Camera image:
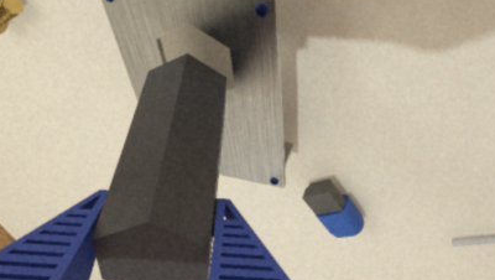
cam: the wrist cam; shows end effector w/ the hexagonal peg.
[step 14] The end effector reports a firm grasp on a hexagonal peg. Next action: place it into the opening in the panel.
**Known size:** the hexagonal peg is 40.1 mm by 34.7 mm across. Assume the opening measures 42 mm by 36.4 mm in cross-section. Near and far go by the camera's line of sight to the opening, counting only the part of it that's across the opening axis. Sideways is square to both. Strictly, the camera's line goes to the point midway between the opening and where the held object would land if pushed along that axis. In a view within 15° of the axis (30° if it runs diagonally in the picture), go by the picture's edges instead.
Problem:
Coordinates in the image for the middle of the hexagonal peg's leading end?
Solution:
(188, 93)

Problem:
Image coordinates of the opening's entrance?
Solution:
(196, 63)

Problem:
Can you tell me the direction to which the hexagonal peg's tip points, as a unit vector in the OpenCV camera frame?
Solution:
[0.03, -0.72, 0.69]

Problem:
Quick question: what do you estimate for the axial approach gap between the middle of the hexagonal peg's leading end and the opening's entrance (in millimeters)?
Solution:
14.6

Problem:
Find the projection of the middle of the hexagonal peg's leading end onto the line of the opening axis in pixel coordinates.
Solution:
(183, 83)

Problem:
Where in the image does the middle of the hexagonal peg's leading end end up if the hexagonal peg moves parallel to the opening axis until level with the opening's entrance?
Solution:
(200, 74)

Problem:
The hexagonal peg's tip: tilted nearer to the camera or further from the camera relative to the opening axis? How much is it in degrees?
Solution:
16.5° further

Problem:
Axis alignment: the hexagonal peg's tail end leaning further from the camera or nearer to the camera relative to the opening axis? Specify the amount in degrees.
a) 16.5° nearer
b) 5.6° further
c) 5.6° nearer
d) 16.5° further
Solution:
a

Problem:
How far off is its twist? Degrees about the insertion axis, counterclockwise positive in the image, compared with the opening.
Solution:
-8.9

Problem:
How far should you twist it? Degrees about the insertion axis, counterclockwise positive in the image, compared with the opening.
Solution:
+8.9

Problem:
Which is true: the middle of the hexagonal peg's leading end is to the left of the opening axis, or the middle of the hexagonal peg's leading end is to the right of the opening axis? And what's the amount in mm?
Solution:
4.5 mm right

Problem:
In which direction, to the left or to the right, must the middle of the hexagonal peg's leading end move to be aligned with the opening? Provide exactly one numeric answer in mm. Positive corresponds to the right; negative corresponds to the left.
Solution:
-4.5

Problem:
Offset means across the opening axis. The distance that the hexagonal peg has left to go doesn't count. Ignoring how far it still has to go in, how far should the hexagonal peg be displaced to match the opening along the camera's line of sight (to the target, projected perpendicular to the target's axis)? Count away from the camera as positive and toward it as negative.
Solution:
-3.8 mm

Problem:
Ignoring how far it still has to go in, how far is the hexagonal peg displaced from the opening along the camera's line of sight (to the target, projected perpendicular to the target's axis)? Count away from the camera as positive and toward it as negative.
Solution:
+3.8 mm
